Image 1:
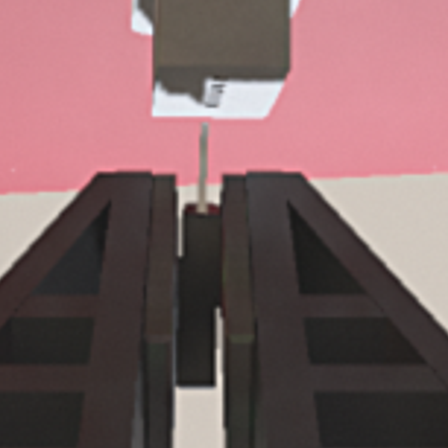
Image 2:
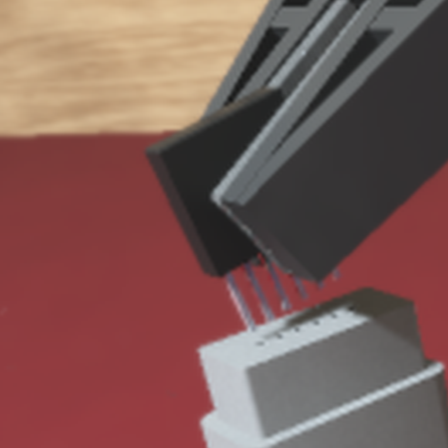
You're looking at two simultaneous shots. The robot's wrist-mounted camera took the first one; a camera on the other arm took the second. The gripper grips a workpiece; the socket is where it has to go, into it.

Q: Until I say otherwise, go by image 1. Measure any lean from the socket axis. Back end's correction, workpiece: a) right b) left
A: a
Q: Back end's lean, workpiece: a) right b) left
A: b
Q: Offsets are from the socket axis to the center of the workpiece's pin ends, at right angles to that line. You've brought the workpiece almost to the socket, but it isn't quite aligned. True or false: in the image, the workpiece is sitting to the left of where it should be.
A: True
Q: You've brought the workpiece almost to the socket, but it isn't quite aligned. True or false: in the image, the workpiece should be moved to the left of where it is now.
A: False
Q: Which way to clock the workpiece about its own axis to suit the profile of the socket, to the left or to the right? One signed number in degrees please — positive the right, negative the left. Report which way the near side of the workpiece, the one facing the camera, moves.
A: 3
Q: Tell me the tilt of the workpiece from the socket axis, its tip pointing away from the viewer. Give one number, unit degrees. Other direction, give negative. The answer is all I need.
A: -11
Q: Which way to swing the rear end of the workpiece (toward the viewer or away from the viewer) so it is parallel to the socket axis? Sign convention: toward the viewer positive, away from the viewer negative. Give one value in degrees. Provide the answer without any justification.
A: 11
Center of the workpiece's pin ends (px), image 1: (204, 122)
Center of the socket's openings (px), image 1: (216, 93)
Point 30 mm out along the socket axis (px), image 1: (216, 426)
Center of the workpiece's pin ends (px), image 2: (296, 303)
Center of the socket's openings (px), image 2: (308, 325)
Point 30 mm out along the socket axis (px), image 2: (246, 63)
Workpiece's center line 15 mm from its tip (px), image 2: (243, 185)
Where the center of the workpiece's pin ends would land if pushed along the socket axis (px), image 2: (301, 324)
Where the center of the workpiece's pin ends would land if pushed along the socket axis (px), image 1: (204, 94)
